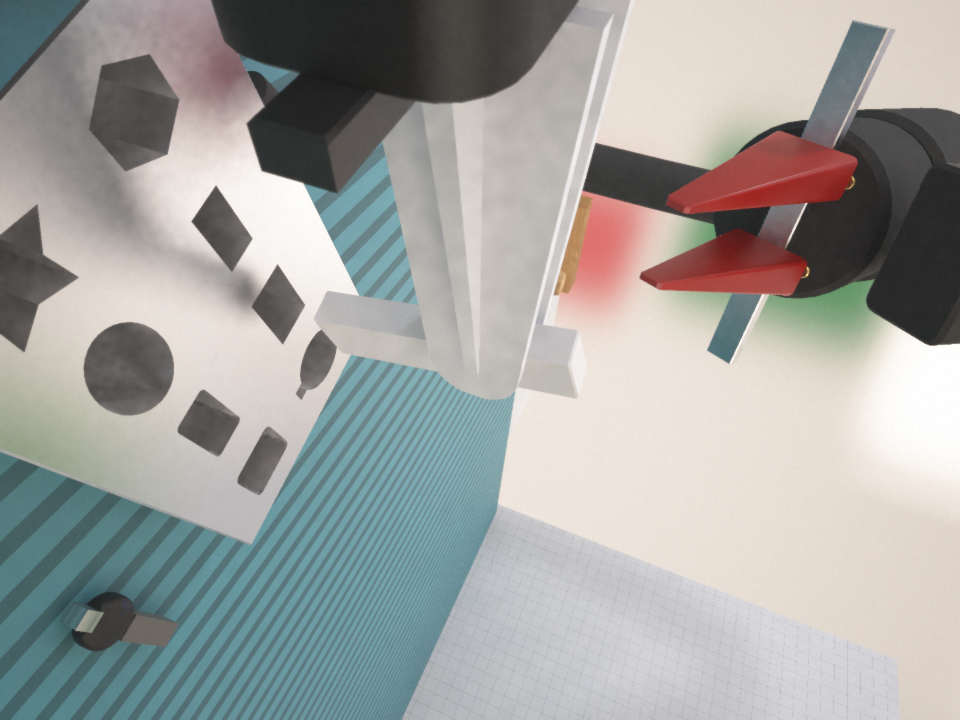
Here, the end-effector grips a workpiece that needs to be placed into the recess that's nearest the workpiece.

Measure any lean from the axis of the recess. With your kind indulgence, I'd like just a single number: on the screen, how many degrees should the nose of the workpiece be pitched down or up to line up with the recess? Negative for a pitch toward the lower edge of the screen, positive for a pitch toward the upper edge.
+8°
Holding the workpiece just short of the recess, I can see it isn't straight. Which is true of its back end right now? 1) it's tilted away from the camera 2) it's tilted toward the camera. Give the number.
2
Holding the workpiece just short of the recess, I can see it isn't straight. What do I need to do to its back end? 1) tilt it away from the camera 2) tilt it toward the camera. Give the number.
1
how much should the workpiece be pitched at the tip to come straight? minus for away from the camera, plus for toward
+8°
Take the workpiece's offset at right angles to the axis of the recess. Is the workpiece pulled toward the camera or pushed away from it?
pushed
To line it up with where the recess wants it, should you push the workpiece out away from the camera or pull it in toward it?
Pull in
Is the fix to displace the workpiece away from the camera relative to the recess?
No
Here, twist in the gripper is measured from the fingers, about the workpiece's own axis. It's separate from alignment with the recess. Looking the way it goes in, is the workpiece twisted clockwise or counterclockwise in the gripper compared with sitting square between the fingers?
It's twisted counterclockwise in the gripper.
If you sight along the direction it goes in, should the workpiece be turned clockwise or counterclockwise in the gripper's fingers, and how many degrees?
Clockwise, 12 degrees
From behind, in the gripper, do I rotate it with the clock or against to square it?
with
